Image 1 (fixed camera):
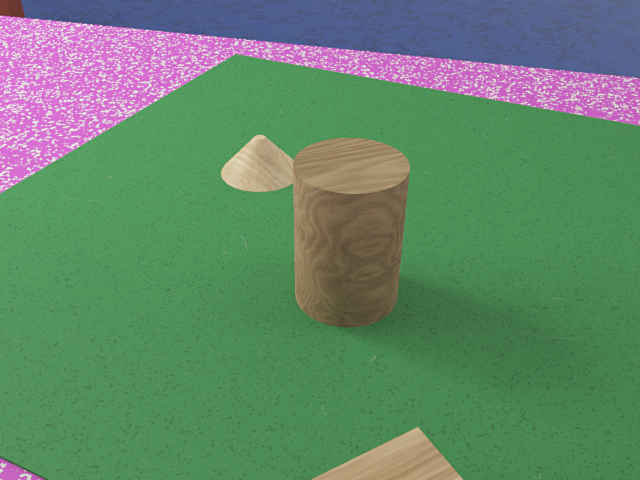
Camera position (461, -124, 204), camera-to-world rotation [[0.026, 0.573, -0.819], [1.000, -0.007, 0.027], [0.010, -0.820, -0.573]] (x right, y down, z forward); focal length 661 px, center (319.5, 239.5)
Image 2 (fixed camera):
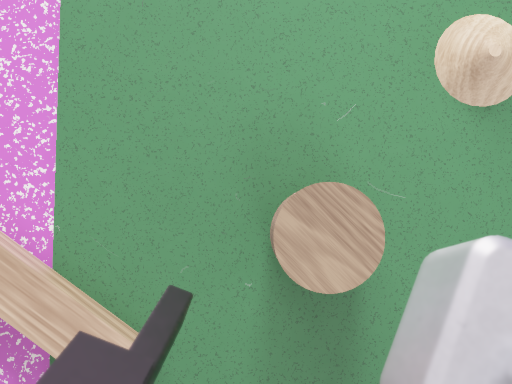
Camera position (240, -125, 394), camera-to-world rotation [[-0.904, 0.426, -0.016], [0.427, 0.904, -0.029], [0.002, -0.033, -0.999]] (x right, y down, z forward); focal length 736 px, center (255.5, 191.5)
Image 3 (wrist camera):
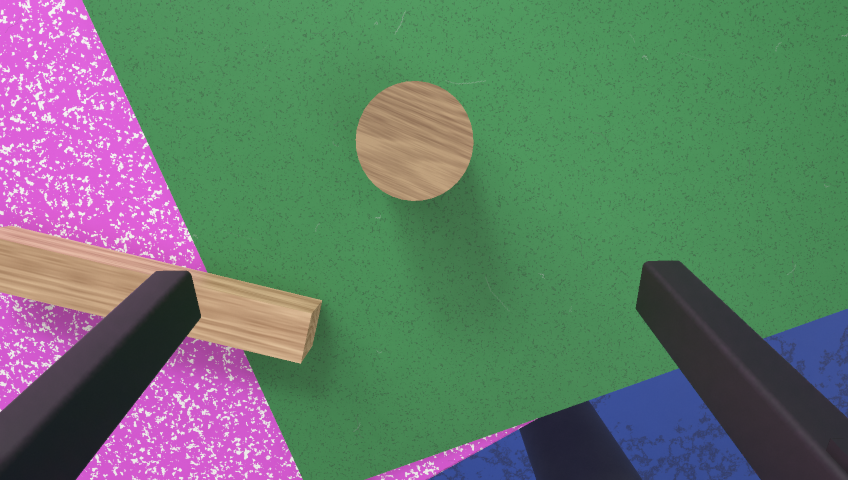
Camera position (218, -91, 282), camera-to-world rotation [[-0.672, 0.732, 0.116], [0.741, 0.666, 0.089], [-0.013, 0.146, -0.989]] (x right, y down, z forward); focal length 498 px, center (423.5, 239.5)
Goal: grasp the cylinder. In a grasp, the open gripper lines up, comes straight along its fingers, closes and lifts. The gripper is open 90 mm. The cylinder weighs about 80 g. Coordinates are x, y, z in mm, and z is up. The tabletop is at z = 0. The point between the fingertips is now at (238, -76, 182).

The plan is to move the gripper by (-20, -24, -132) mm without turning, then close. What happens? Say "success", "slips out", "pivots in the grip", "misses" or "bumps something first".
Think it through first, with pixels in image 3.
Open fingertips: (317, 155) and (513, 151)
Their height above the table: 50 mm
Way in: clear.
The fingers overlap it by 22 mm from their tips.
Width at the pads: 48 mm
Once gripped, the pads press on it head-on.
Weight: about 80 g
Center of mass: (416, 145)
The pads can hold that.
Answer: success

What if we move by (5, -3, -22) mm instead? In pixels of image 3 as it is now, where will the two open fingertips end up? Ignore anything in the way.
(218, 278) and (579, 270)

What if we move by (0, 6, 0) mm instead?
(220, 311) and (656, 303)
